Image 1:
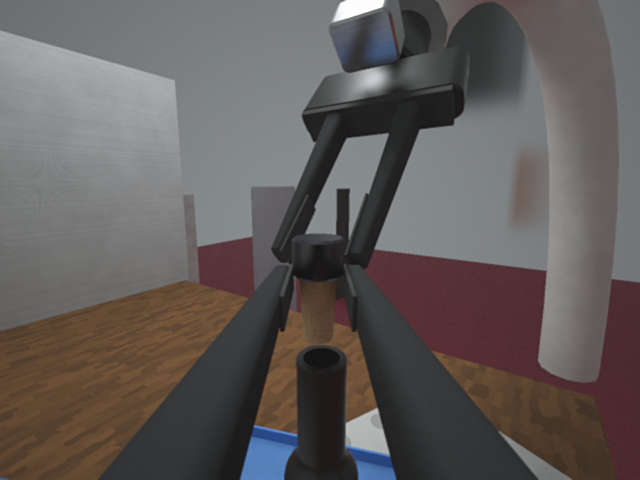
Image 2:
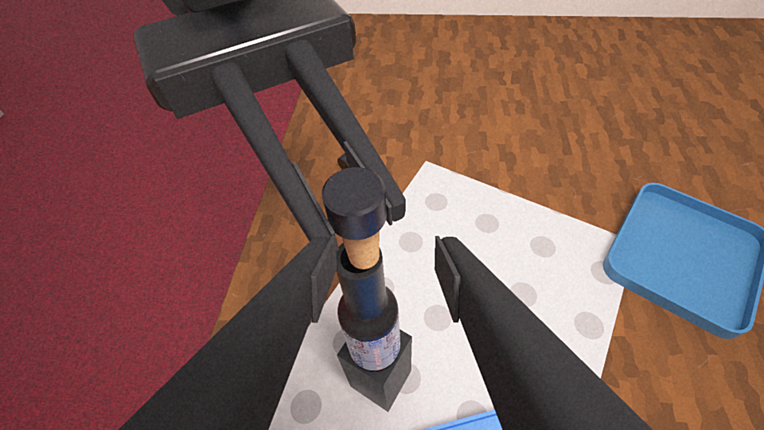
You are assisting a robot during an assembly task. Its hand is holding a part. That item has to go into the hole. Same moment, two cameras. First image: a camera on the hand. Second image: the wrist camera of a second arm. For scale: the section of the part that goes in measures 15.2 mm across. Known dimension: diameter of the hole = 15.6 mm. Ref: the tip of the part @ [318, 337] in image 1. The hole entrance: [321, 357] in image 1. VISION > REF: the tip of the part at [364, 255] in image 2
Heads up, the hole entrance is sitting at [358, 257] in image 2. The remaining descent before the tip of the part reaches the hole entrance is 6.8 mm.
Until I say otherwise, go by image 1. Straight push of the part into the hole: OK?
Not yet. Move the part 1.5 mm right and 4.4 mm toward the camera. Then guide it straight in.
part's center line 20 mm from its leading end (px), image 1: [318, 292]
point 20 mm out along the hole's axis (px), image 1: [321, 312]
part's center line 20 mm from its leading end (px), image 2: [359, 228]
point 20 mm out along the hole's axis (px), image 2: [353, 231]
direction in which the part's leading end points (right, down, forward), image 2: [0.04, 0.61, 0.79]
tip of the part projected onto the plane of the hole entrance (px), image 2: [365, 263]
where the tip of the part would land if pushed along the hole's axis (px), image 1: [318, 351]
